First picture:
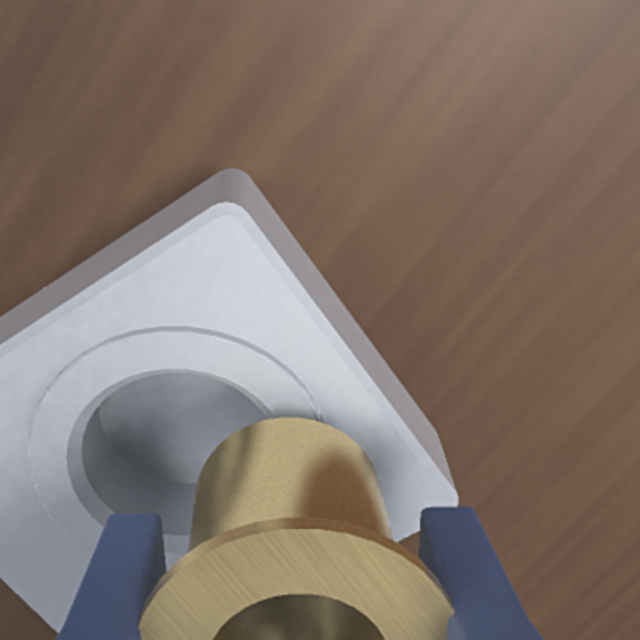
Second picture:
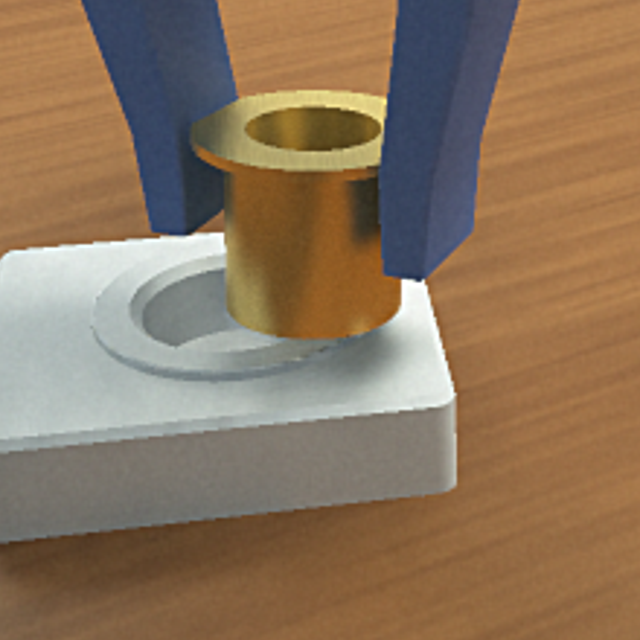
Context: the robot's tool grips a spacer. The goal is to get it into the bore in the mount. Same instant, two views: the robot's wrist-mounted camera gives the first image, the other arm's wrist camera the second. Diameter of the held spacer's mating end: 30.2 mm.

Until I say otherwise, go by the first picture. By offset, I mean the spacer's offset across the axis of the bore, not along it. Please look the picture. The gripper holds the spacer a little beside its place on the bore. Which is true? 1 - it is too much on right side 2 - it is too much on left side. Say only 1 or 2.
1
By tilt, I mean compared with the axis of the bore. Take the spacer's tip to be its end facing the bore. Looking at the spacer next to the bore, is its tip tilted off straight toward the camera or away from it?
Its tip is tilted off away from the camera.
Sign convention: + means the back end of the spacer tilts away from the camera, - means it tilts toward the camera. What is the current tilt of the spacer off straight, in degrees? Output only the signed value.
-5
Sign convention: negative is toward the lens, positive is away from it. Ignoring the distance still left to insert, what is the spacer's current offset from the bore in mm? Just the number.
1.6
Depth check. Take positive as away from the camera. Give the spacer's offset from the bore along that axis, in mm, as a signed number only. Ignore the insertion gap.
+1.6
